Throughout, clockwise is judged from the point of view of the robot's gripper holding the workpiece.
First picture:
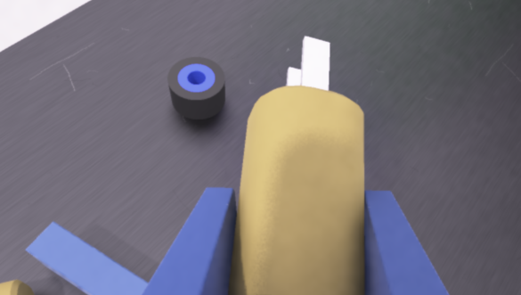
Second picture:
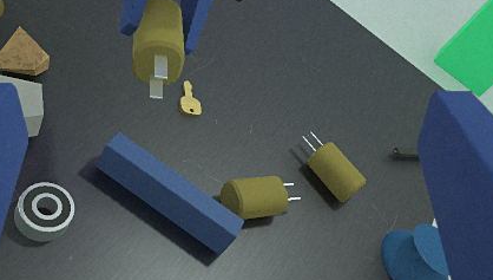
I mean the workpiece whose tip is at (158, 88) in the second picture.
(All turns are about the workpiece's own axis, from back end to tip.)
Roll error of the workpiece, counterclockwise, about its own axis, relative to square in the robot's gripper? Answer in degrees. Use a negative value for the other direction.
-18
